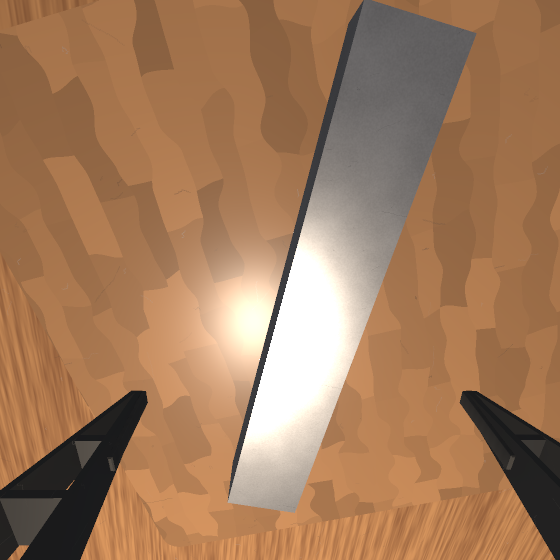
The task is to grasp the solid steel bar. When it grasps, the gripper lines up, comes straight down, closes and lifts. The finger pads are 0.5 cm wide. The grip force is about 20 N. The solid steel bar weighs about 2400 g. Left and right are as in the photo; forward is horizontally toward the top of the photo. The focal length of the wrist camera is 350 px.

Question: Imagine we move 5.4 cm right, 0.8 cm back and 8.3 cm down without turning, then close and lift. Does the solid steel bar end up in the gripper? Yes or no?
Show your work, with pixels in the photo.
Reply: Open fingertips: (304, 300) and (481, 301)
Their height above the table: 0.7 cm
Way in: a finger hits the solid steel bar at (306, 323).
Answer: No
